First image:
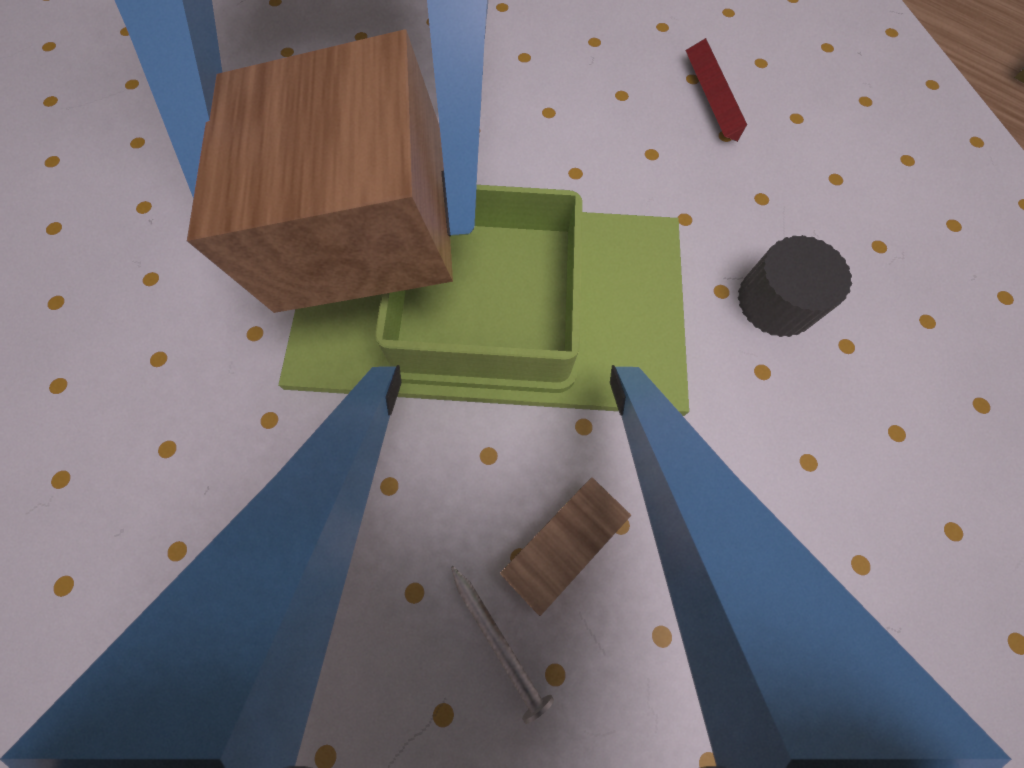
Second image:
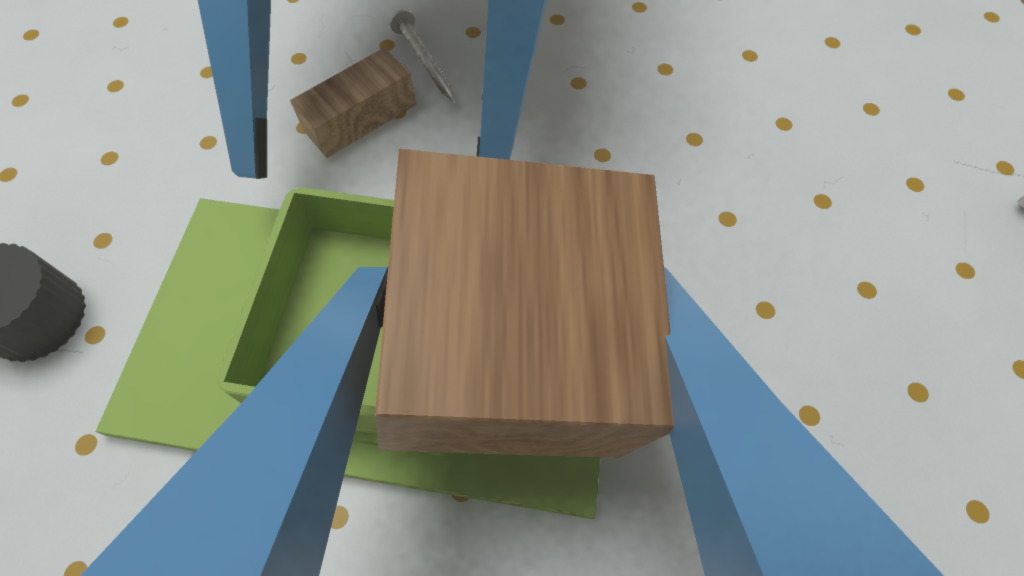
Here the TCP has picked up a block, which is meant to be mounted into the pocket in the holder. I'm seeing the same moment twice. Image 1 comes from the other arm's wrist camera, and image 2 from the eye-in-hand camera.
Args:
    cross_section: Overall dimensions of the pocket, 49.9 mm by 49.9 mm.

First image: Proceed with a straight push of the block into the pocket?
No. Tilt the block's back end 9 degrees to the right and 4 degrees toward the viewer, pivoting on its bottom. Turn it 9 degrees clockwise, as seen from its back end. Move the block 29.9 mm to the right and 17.5 mm toward the viewer. Then slide it straight in.
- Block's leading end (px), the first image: [362, 222]
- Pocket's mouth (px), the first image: [484, 263]
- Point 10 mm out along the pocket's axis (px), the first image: [483, 242]
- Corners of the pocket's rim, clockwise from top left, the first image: [406, 185], [575, 195], [571, 351], [382, 339]
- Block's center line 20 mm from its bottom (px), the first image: [327, 168]
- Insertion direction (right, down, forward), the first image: [-0.01, 0.33, 0.94]
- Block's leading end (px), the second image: [503, 339]
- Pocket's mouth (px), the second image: [364, 295]
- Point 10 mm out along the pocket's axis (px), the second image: [355, 276]
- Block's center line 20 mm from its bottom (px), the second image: [519, 305]
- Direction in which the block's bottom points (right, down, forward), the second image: [-0.17, 0.39, 0.90]
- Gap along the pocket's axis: 5.1 mm
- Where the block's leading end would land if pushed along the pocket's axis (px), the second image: [503, 348]
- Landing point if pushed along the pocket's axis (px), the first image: [367, 233]
